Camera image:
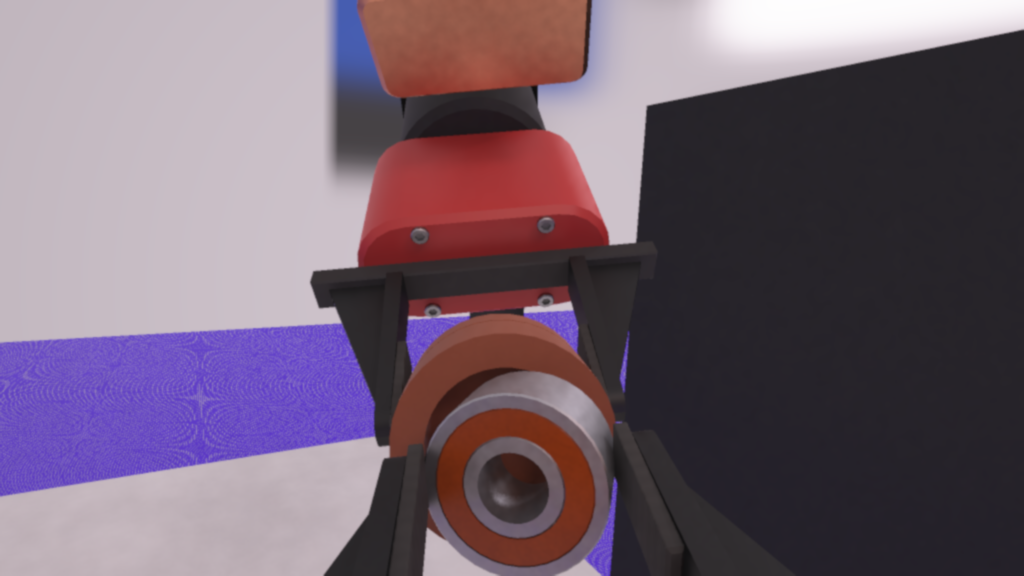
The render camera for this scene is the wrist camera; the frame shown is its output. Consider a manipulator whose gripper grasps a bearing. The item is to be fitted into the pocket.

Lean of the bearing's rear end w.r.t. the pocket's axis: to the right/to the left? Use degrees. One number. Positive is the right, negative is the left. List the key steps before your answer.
Leading end at [530, 453]
10 mm back along its center line: [517, 479]
If it were straight, that would be at [537, 480]
The difference has a component of 19.2 px to the left
At about 6.73 px/mm, that's 19.2 / 6.73 = 2.9 mm
Its rear end leans asin(2.9 / 10) = 17° that way, so its leading end points to the right
=> -17

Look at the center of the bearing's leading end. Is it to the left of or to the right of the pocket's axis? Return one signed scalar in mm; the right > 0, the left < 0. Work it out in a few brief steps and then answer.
Leading end at [530, 453], pocket at [504, 445]
Gap along the axis ≈ 6.6 mm
Pushed straight in, it lands at [527, 438]
Its miss has a component of 23.8 px to the right
Scale that way ≈ 5.61 px/mm
Offset = 23.8 / 5.61 = 4.2 mm
=> 4.2

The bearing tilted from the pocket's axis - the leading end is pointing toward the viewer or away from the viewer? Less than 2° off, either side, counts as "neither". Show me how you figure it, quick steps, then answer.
Leading end at [530, 453]
10 mm back along its center line: [517, 479]
If it were straight, that would be at [537, 480]
The difference has a component of 3.3 px toward the viewer
At about 6.44 px/mm, that's 3.3 / 6.44 = 0.5 mm
Its rear end leans asin(0.5 / 10) = 3° that way, so its leading end points away from the viewer
=> Away

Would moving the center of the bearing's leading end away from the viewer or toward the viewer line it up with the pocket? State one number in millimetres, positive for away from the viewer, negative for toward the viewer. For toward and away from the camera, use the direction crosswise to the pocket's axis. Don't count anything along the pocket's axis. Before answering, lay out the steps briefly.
Leading end at [530, 453], pocket at [504, 445]
Gap along the axis ≈ 6.6 mm
Pushed straight in, it lands at [527, 438]
Its miss has a component of 3.4 px toward the viewer
Scale that way ≈ 5.41 px/mm
Offset = 3.4 / 5.41 = 0.6 mm
=> 0.6
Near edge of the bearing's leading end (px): [518, 371]
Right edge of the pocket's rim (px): [582, 431]
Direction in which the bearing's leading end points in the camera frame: [0.23, -0.09, 0.97]
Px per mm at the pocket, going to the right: 5.6
